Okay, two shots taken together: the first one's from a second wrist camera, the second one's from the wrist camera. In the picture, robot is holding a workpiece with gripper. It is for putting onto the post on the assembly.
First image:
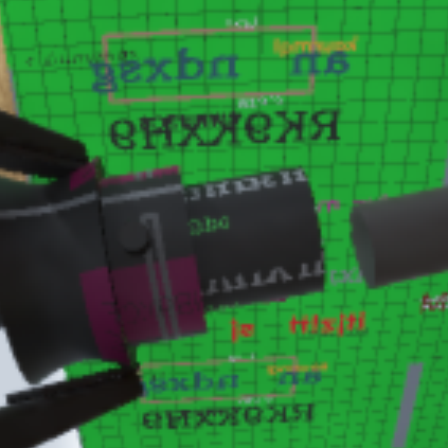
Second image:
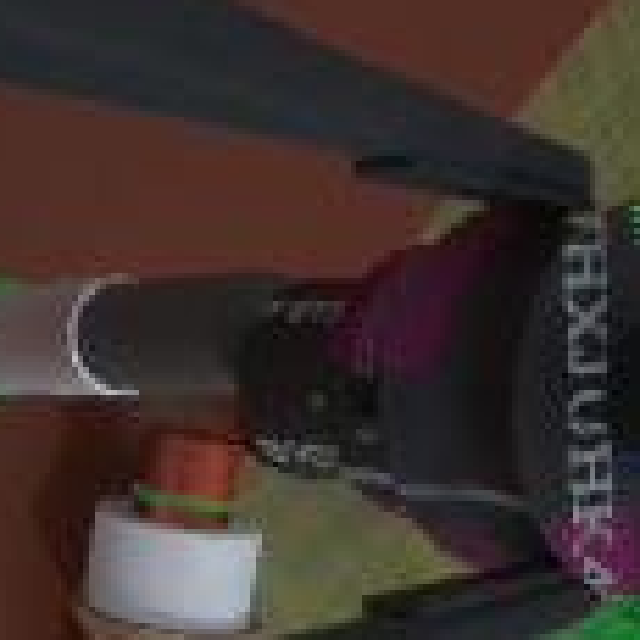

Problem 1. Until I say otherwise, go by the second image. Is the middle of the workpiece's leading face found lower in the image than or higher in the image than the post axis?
lower
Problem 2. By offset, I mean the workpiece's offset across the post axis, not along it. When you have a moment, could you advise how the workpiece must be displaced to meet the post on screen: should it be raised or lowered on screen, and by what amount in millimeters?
Raised, 5 mm
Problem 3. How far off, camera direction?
2 mm too far from the camera.
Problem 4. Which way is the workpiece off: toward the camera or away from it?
Away from the camera, 2 mm.
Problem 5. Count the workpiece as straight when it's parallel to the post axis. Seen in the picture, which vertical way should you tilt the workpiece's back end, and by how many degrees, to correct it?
Up, 2.3°
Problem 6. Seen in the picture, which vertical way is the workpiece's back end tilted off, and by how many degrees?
Down, 2.3°
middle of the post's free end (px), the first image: (362, 246)
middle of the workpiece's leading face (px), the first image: (311, 228)
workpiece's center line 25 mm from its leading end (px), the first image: (174, 252)
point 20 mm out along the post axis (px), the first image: (254, 270)
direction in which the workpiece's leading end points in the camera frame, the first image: [0.98, -0.17, 0.00]
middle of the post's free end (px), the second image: (264, 331)
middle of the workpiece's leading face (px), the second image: (312, 374)
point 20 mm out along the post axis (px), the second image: (362, 328)
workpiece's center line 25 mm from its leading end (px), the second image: (452, 384)
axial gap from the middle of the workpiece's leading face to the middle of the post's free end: 8 mm
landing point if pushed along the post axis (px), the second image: (275, 374)
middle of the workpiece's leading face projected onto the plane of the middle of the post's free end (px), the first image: (354, 219)
